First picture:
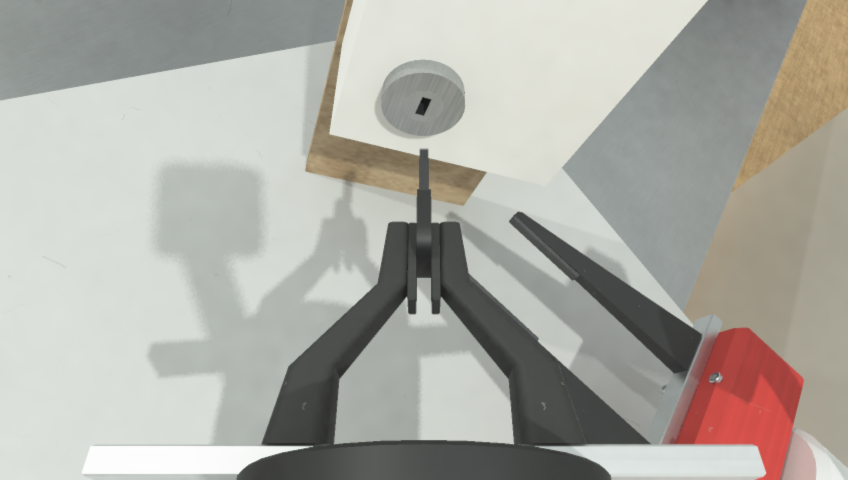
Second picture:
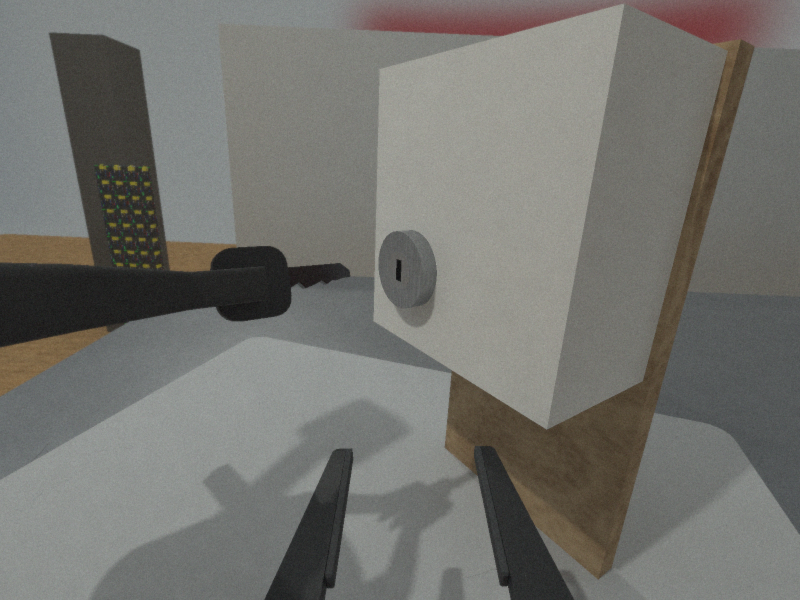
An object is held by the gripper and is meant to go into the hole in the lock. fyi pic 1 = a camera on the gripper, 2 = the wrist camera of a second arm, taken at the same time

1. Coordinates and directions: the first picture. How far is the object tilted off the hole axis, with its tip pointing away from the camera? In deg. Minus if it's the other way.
1.2
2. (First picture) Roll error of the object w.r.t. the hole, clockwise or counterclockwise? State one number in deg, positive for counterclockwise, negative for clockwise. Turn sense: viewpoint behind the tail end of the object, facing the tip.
19.2
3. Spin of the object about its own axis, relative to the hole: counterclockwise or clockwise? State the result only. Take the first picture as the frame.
counterclockwise
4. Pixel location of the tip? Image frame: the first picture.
(424,150)
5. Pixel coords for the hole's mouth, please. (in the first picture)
(423,106)
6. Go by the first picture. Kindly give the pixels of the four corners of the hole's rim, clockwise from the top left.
(422,96), (431,99), (423,115), (414,113)
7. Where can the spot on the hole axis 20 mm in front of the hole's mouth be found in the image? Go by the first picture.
(422,153)
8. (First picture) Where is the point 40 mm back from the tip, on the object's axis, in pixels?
(424,264)
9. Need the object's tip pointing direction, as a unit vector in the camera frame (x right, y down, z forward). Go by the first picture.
[0.00, -0.83, 0.56]
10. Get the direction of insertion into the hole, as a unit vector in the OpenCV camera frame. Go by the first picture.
[0.01, -0.84, 0.54]
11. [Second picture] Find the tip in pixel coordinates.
(348,273)
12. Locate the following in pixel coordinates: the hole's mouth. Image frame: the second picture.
(398,270)
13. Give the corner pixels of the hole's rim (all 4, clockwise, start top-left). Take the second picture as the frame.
(396,258), (401,260), (400,281), (395,279)
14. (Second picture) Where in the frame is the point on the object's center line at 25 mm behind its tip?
(271,281)
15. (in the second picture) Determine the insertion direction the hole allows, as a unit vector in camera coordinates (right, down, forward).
[0.82, -0.15, 0.55]
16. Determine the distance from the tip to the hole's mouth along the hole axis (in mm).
20 mm
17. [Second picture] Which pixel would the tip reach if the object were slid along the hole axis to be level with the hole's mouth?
(399,267)
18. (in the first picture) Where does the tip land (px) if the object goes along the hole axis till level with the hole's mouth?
(424,104)
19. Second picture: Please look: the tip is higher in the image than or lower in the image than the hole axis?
higher
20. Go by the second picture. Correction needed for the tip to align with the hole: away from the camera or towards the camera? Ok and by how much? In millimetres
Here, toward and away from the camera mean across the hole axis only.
0 mm
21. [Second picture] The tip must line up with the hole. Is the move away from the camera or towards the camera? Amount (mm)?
0 mm
